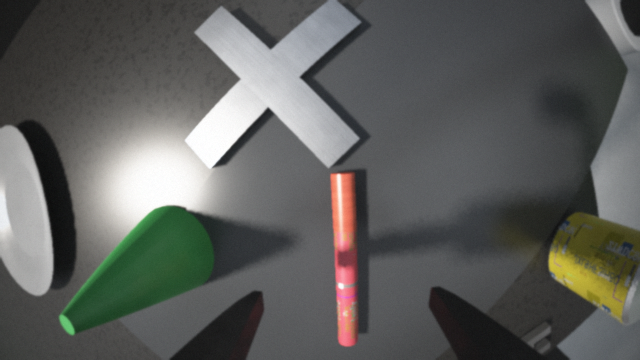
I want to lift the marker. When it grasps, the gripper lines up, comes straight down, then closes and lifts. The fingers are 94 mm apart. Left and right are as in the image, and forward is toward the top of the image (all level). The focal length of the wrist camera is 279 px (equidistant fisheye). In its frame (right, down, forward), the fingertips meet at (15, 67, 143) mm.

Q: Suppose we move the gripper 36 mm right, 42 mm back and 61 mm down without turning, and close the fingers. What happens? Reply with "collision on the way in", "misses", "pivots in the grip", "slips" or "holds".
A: holds

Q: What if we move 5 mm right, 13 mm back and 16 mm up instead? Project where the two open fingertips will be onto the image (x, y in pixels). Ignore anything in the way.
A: (268, 335) and (442, 328)

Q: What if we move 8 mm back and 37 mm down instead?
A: (275, 282) and (411, 280)

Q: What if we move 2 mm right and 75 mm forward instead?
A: (259, 165) and (445, 164)

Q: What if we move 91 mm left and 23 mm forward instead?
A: (126, 249) and (265, 261)
